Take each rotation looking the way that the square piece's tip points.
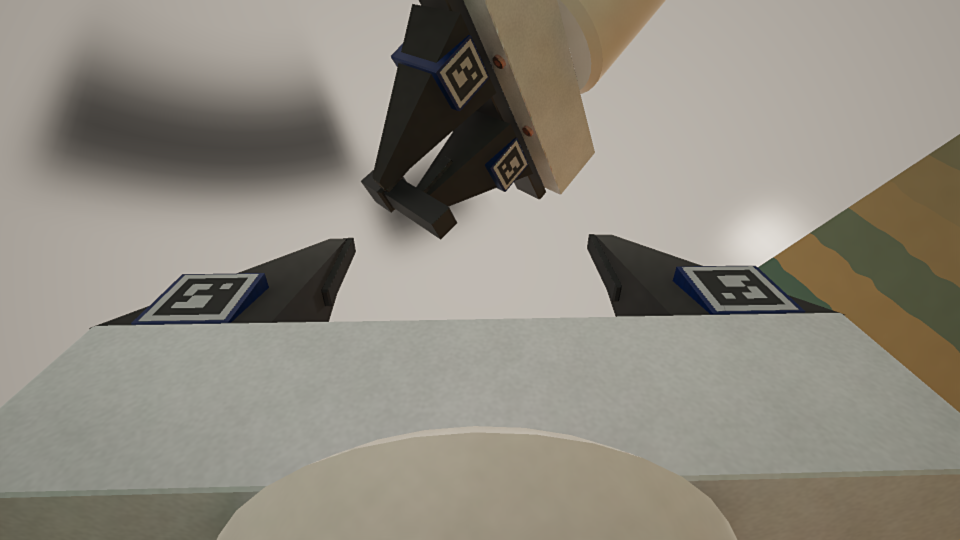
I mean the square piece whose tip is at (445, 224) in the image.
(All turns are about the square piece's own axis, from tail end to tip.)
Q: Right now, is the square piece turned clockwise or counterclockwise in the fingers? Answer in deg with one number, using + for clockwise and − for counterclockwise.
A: -8
